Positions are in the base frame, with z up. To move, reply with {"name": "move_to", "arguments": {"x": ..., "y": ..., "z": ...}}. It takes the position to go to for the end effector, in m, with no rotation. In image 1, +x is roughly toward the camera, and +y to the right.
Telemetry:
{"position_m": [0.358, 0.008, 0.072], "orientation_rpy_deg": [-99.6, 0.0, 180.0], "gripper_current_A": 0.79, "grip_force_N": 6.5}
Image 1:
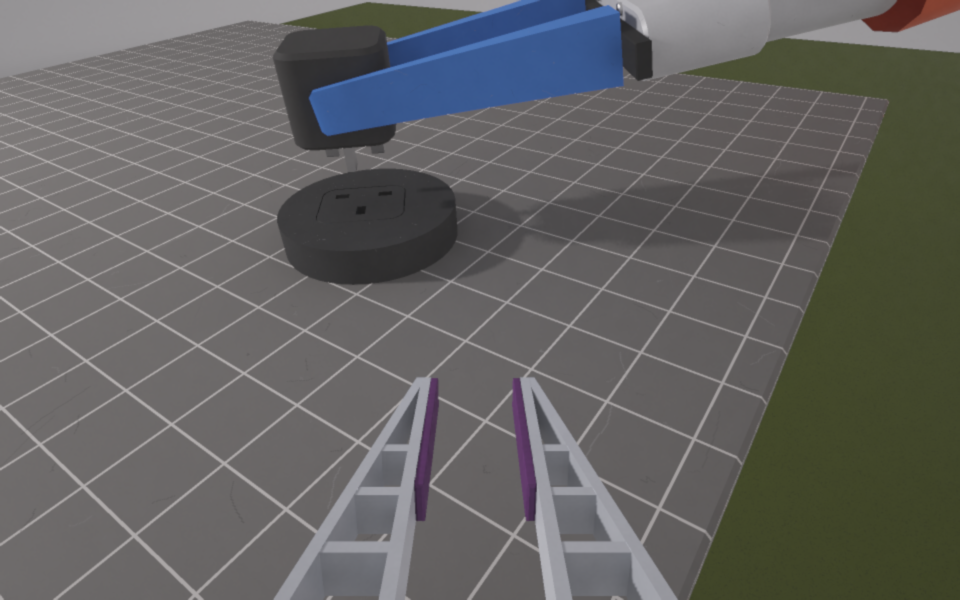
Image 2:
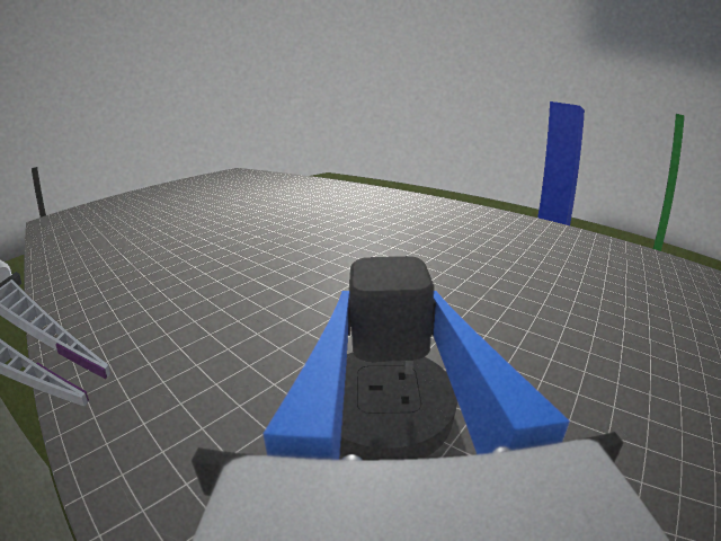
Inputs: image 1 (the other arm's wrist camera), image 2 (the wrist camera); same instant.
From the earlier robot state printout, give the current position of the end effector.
[0.358, 0.008, 0.072]
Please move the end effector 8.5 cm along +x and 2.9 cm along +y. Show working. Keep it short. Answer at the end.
Now at [0.358, 0.008, 0.072]
Move by [0.085, 0.029, 0.000]
x: 0.358 + 0.085 = 0.443
y: 0.008 + 0.029 = 0.037
z: 0.072 + 0.000 = 0.072
Final answer: {"name": "move_to", "arguments": {"x": 0.443, "y": 0.037, "z": 0.072}}
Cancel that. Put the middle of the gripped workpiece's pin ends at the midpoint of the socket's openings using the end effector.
{"name": "move_to", "arguments": {"x": 0.358, "y": 0.008, "z": 0.050}}
